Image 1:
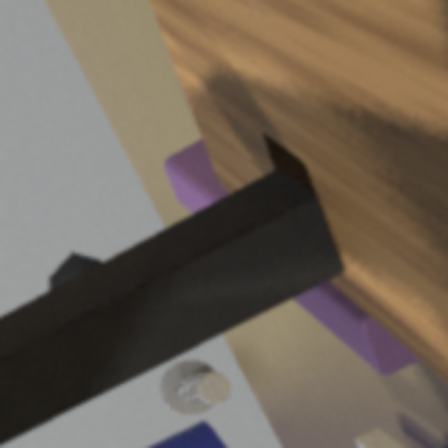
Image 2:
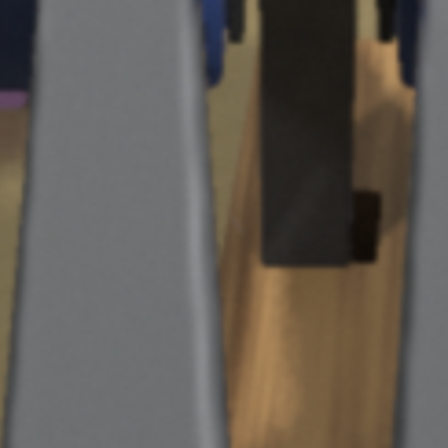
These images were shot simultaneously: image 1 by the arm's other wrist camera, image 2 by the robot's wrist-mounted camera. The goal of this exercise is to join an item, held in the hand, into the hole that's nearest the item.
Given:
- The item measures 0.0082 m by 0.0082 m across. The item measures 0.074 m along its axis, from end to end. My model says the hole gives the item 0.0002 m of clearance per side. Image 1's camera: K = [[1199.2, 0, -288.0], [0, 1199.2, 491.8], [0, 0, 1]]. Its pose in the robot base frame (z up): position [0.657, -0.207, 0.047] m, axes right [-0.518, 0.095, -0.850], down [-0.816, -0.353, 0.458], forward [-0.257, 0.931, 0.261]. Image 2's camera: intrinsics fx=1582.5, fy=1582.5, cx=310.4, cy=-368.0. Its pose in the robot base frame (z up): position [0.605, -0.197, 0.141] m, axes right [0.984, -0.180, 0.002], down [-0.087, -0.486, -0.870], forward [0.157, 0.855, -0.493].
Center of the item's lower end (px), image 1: [310, 219]
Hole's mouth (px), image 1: [296, 187]
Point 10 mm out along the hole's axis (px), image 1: [185, 247]
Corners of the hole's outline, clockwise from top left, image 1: [260, 129], [305, 162], [333, 246], [288, 209]
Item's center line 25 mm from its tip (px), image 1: [40, 360]
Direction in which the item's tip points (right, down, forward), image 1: [0.85, -0.45, -0.26]
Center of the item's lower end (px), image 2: [305, 232]
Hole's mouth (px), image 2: [335, 223]
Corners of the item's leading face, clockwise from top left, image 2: [262, 197], [348, 197], [350, 269], [260, 269]
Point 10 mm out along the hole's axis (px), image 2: [336, 148]
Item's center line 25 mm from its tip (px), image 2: [307, 32]
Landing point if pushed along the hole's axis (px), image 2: [305, 234]
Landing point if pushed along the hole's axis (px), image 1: [312, 218]
